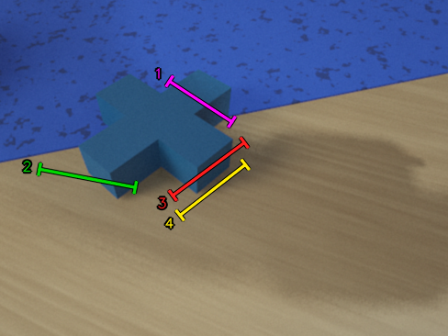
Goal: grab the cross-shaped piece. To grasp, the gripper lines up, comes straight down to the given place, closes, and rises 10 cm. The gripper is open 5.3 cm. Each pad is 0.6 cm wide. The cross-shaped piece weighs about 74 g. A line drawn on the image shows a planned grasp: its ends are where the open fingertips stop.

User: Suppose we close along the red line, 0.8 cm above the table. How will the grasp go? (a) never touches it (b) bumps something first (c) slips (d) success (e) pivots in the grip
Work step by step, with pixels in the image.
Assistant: Open fingertips: [172, 195] and [244, 142]
Way in: clear.
The fingers overlap it by 1.3 cm from their tips.
Width at the pads: 2.6 cm
Once gripped, the pads press on it head-on.
Weight: about 74 g
Center of mass: [161, 129], 3.9 cm horizontally from the middle of where it's gripped
The pads can hold that.
Answer: d
